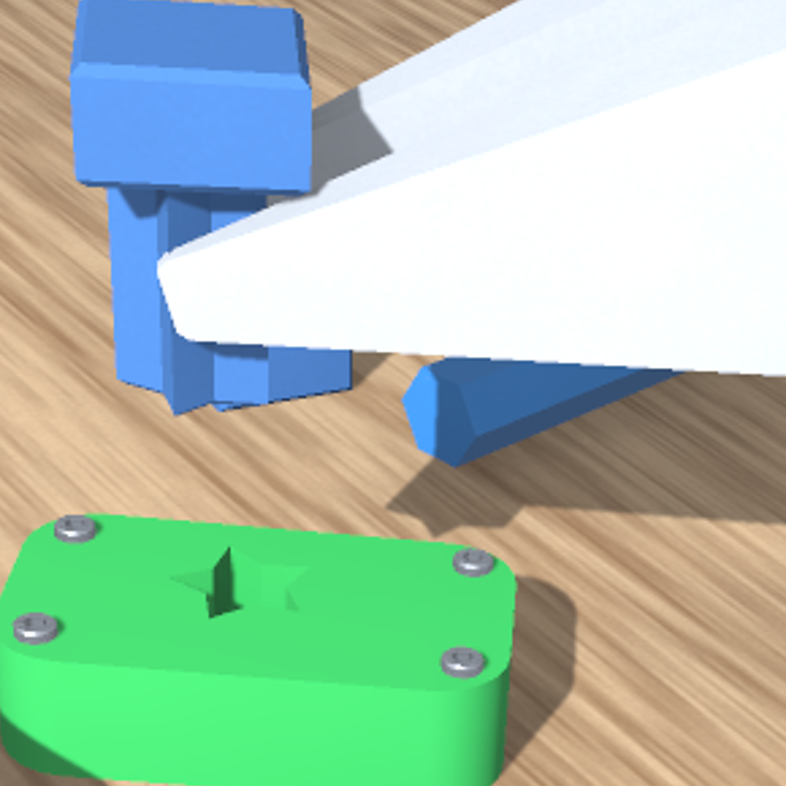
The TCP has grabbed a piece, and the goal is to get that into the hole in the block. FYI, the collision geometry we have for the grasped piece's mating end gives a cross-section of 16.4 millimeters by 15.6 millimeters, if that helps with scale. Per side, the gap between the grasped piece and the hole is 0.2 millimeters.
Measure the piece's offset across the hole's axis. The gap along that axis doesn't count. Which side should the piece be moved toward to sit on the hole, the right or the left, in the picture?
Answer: right

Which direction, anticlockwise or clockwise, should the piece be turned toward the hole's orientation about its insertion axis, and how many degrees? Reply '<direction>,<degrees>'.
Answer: clockwise,8.6

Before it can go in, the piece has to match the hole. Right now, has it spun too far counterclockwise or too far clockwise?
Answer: counterclockwise

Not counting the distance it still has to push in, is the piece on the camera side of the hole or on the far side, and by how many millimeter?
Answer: On the camera side, 12.8 mm.

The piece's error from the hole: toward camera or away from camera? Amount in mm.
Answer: Toward camera, 12.8 mm.

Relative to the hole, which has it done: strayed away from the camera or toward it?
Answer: toward
